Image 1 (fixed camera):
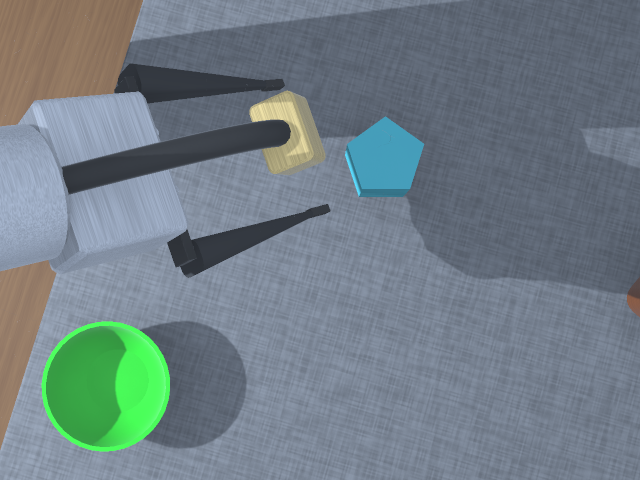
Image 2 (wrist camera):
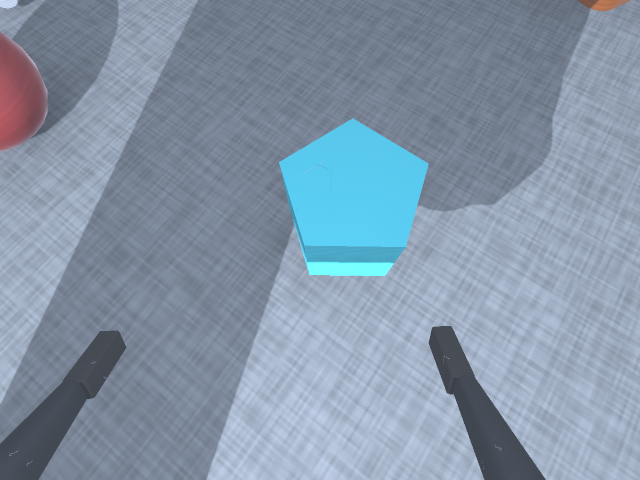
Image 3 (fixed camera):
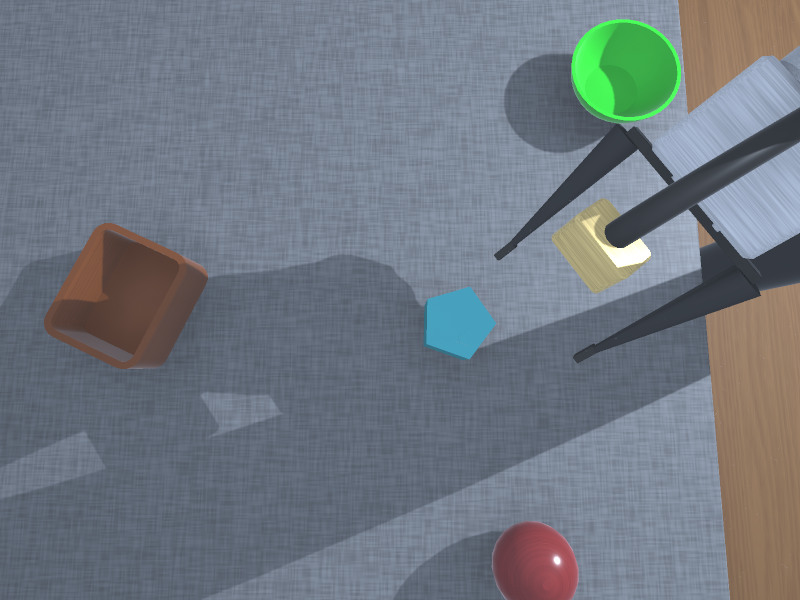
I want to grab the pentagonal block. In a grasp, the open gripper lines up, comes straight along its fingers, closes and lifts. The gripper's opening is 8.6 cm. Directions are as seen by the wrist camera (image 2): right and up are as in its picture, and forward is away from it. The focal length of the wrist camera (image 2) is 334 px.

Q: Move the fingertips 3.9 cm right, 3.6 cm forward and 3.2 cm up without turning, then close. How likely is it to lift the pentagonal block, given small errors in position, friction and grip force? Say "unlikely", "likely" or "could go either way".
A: likely

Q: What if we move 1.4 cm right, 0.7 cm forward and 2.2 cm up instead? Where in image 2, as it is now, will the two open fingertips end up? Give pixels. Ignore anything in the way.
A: (183, 258) and (467, 254)

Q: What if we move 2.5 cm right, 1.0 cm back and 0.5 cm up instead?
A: (201, 332) and (544, 327)

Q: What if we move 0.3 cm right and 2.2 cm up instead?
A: (134, 260) and (440, 255)

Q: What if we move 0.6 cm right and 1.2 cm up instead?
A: (144, 295) and (450, 290)

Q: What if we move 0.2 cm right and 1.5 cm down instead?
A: (129, 392) and (435, 388)

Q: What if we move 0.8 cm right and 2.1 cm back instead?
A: (105, 367) and (499, 361)

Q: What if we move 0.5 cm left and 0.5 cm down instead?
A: (107, 357) and (413, 353)
